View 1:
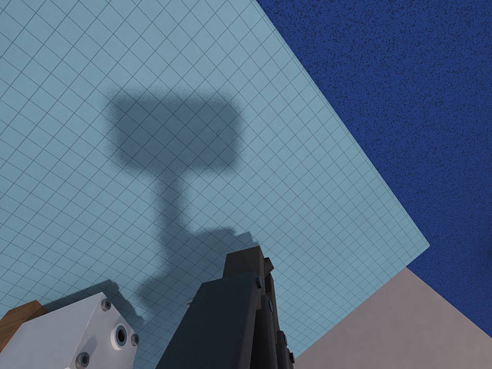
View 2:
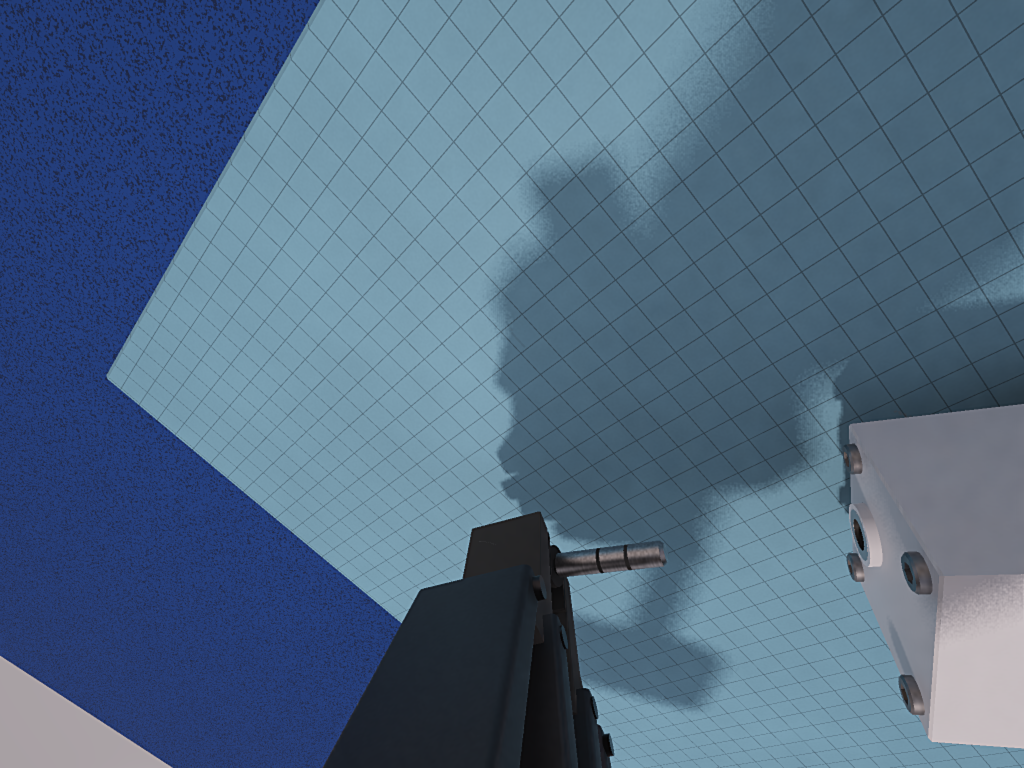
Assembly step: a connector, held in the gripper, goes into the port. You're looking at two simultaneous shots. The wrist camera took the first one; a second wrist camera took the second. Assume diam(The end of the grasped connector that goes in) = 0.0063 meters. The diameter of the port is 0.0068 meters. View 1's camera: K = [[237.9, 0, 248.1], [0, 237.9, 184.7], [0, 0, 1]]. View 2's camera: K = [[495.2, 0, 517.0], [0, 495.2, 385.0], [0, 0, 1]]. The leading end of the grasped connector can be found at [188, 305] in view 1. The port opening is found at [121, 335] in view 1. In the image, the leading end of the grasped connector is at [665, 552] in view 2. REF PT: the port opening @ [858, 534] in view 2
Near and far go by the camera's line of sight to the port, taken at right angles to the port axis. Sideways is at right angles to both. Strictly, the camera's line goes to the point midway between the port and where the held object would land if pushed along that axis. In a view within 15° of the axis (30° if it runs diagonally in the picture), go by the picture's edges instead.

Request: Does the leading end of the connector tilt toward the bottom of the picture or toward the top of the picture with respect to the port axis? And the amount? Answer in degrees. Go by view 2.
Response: Up, 4°

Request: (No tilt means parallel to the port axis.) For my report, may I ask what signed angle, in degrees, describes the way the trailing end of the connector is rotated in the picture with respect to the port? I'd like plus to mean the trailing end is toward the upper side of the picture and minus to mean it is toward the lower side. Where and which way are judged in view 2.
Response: -4°

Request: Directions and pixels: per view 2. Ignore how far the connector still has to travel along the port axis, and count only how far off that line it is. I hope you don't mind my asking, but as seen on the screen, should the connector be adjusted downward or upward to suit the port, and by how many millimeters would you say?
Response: Upward, 2.1 mm

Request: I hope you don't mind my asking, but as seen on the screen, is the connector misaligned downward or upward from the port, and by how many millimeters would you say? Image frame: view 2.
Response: Downward, 2.1 mm

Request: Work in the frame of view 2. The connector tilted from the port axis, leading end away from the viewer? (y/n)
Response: No

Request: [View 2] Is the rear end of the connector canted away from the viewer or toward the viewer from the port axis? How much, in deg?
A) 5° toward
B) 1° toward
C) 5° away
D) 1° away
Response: C

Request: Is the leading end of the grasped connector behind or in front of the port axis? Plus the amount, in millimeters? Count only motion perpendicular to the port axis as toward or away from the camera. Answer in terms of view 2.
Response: Behind, 1.0 mm

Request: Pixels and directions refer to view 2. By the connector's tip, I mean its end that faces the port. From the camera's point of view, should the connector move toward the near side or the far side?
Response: Toward the near side.
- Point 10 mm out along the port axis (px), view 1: [138, 328]
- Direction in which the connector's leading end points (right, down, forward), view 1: [-0.89, 0.45, -0.03]
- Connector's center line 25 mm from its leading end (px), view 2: [573, 563]
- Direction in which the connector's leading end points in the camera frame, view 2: [0.88, -0.25, -0.40]
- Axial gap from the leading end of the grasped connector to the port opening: 42.0 mm
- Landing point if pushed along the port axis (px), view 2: [860, 544]
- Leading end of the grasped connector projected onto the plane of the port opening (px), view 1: [119, 334]

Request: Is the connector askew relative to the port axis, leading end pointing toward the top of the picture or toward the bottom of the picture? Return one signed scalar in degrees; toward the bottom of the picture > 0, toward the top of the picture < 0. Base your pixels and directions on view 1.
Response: 5

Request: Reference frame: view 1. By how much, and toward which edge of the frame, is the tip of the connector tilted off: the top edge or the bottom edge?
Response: 5° toward the bottom edge

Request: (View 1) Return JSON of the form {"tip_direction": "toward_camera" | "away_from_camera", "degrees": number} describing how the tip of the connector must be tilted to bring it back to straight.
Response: {"tip_direction": "toward_camera", "degrees": 4}

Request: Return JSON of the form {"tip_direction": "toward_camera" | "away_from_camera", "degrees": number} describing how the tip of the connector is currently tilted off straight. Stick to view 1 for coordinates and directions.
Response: {"tip_direction": "away_from_camera", "degrees": 4}
